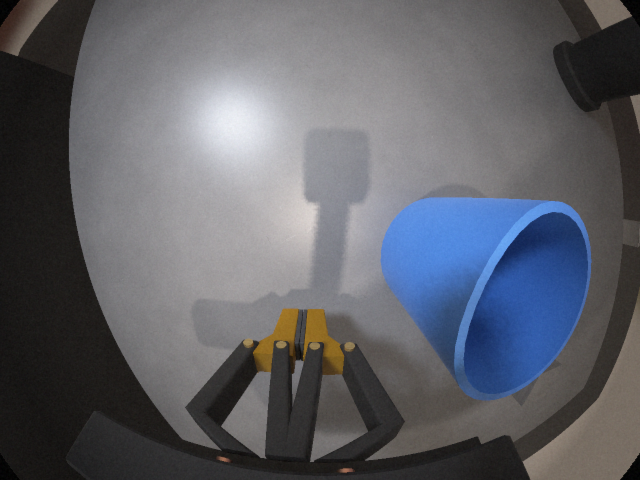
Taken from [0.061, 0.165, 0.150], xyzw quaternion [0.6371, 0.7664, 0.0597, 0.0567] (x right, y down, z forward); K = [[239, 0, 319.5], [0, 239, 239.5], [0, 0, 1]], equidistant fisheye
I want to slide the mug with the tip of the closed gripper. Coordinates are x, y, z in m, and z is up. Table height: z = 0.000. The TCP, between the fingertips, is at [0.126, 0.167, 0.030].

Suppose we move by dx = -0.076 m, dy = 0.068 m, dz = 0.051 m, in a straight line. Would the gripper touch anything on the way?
Yes.

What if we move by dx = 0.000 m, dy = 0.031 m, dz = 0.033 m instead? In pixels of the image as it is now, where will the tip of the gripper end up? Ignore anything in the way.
[365, 361]

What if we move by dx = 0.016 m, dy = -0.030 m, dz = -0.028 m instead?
[260, 311]
